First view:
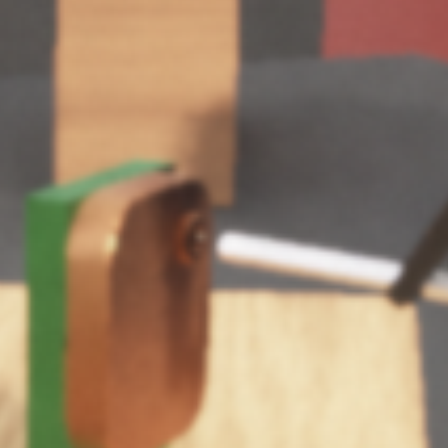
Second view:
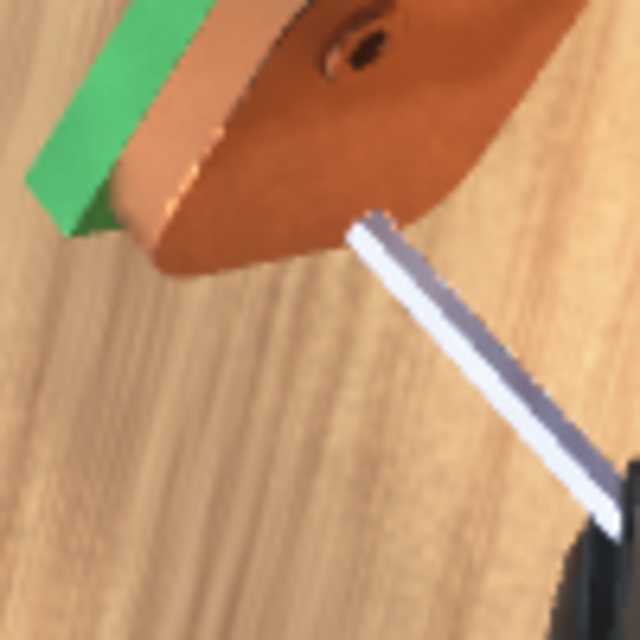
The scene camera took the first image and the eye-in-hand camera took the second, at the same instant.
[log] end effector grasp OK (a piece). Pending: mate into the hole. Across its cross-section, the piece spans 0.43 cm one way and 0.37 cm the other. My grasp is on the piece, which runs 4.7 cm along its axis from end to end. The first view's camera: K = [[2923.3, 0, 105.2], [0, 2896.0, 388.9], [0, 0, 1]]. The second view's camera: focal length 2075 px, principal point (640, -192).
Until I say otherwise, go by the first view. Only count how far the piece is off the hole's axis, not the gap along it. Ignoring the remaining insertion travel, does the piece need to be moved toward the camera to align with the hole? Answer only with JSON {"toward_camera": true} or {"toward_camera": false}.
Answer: {"toward_camera": false}
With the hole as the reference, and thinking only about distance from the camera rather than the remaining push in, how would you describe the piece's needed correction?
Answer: Further from the camera
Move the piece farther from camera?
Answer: Yes
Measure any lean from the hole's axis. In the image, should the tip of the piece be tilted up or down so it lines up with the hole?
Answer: down
